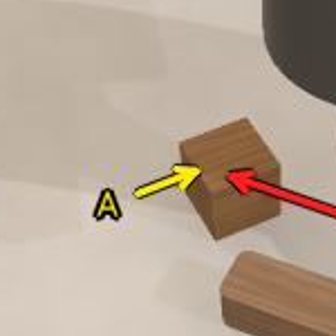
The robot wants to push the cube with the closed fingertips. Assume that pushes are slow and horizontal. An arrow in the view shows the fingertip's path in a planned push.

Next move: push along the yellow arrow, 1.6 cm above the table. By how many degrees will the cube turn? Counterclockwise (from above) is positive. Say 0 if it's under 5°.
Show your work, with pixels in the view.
The push goes from [138, 193] to [196, 171].
In the view, it goes mostly right.
The center of mass is at [230, 179]. Projected to the push's height, it's at [230, 173].
The push's line passes above the center of mass.
Pushing right, above the center of mass, turns it clockwise.
Answer: -16
